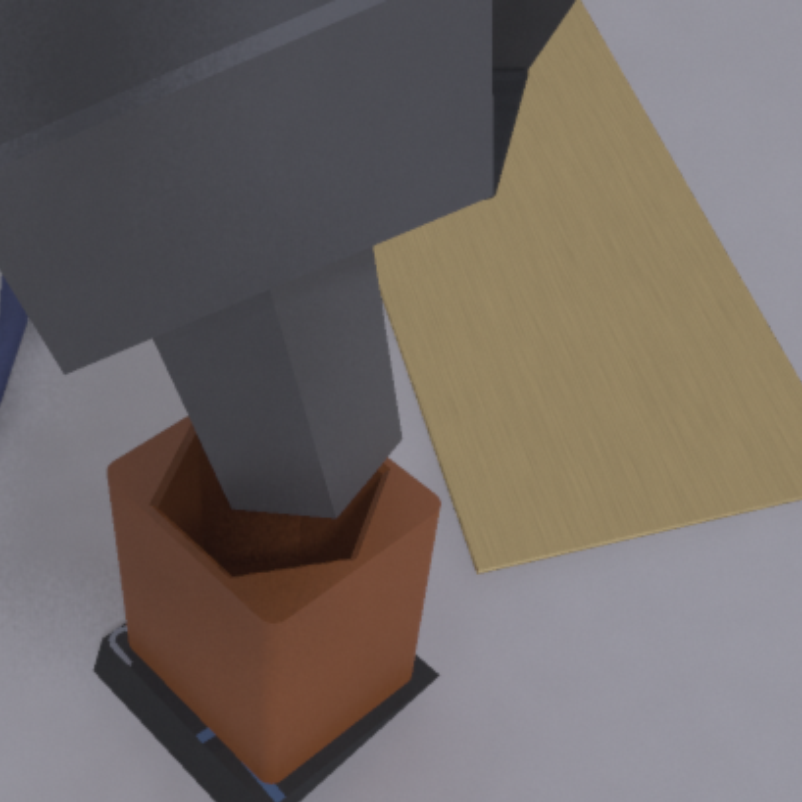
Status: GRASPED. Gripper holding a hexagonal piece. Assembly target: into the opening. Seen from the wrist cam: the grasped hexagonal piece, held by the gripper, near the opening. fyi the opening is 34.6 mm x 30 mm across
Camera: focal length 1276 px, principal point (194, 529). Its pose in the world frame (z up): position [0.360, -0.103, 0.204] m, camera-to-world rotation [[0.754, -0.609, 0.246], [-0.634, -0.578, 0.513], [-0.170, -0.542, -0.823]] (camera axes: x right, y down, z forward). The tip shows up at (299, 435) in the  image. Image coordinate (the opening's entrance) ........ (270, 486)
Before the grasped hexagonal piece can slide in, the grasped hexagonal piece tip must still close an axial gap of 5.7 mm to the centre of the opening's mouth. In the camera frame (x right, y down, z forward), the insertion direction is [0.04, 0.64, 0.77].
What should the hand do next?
Tilt the hexagonal piece's rear end 9.4° to the right and 16.8° further from the camera, pivoting on its tip. Twist it 22.7° anticlockwise, as seen from its rear end. Shift the hexagonal piece 4.1 mm to the left and 5.2 mm nearer to the camera. Then push it straight in.
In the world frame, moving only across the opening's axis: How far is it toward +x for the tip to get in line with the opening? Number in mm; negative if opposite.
-6.4
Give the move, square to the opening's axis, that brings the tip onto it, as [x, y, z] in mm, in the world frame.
[-6.4, -1.0, 1.1]
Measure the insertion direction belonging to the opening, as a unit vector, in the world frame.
[-0.17, 0.00, -0.98]
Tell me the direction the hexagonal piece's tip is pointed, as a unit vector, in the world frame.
[0.14, 0.10, -0.98]
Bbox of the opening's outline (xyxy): [162, 410, 379, 570]
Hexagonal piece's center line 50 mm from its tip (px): (237, 235)
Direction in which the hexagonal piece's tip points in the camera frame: [0.22, 0.39, 0.90]
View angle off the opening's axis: 41.7°
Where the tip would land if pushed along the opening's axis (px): (298, 461)
